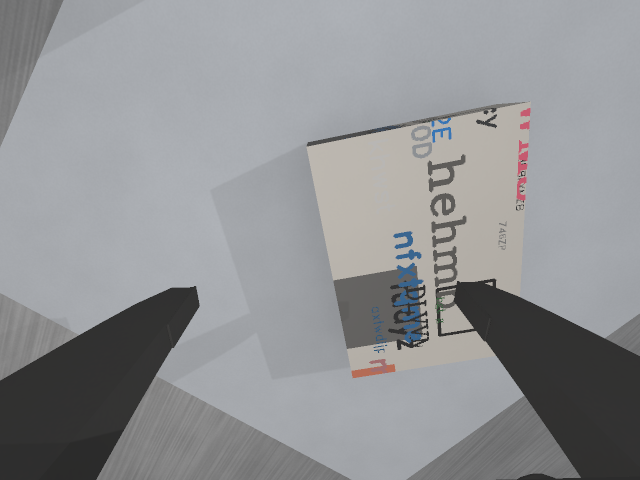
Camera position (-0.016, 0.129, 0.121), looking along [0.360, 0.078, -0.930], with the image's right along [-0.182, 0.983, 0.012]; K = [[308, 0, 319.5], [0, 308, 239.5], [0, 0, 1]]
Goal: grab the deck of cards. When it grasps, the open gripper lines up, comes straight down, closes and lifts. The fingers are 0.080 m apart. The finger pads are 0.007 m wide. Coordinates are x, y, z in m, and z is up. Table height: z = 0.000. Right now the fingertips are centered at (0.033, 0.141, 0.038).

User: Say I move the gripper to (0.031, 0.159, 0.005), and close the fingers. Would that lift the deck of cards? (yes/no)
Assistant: no

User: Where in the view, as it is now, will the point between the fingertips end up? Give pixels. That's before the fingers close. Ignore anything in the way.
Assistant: (368, 254)

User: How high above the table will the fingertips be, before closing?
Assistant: 0.005 m
